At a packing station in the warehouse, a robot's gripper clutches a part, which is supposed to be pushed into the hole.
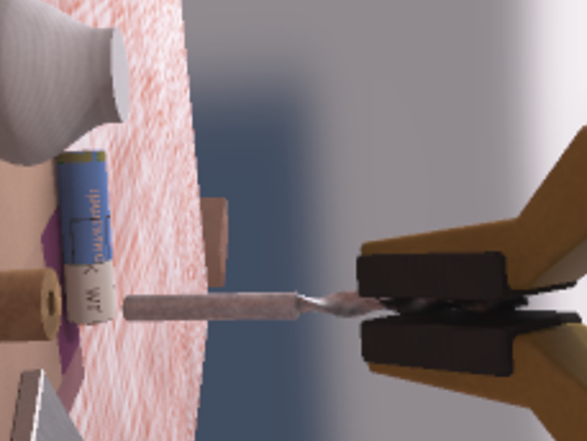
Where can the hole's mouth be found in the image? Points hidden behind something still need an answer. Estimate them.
(51, 303)
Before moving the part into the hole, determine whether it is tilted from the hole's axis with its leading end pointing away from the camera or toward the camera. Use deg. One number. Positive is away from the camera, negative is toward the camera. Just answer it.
+4.9
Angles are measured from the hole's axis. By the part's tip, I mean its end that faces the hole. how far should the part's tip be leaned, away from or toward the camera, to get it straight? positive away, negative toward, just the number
-4.9°
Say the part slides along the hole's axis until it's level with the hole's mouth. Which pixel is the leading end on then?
(45, 312)
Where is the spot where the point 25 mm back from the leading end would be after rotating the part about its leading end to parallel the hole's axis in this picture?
(316, 299)
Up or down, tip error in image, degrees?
Up 1.6°
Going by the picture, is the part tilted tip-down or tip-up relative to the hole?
tip-up
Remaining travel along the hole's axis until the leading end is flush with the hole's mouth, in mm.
11 mm
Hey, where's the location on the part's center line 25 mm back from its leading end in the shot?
(316, 304)
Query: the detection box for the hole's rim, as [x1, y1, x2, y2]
[47, 290, 55, 317]
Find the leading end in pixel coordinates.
(125, 308)
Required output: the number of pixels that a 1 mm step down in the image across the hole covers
7.5
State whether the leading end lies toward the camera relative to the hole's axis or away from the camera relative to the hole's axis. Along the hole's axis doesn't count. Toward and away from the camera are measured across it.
toward
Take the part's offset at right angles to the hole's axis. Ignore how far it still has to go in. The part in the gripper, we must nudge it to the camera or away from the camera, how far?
Away from the camera, 3 mm.
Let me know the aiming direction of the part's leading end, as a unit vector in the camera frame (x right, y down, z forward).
[-0.99, 0.04, 0.13]
